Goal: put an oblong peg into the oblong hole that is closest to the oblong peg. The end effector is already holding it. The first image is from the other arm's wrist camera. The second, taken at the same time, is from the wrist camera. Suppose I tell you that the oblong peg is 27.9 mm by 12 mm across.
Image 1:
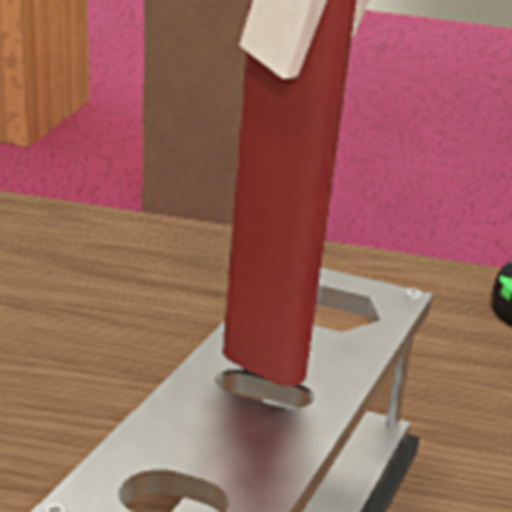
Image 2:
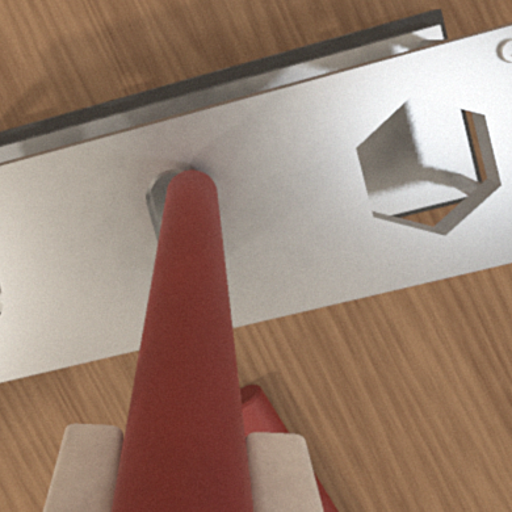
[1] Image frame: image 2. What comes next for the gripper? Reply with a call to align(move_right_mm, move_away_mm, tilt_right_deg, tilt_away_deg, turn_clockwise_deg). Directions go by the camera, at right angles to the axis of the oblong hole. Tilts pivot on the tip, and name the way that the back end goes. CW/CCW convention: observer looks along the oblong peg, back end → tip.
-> align(-1.9, 2.3, 1, -2, -16)
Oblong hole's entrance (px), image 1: (264, 388)
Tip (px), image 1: (263, 366)
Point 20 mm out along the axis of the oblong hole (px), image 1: (270, 326)
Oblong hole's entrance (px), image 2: (184, 228)
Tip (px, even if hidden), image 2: (191, 226)
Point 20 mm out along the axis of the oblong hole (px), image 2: (183, 255)
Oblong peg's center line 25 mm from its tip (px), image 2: (190, 265)
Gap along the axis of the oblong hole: 5.5 mm
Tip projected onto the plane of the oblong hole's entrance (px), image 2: (191, 219)
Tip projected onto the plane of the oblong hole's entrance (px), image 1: (262, 382)
